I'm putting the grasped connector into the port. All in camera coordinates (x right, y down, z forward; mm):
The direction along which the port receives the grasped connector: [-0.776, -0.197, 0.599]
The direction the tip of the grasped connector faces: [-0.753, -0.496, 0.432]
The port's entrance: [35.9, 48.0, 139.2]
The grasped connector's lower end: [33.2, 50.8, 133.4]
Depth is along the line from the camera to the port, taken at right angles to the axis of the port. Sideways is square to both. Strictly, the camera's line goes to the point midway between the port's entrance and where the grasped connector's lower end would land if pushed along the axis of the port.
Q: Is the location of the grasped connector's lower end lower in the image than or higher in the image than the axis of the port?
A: lower
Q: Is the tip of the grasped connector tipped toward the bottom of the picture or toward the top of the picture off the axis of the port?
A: up
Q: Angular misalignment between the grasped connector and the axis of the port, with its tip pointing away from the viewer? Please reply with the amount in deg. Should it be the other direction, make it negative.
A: -14
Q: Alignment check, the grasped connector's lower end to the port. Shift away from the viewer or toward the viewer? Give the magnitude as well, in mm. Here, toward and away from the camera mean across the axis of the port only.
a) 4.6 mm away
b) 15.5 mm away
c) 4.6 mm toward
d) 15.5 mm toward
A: a
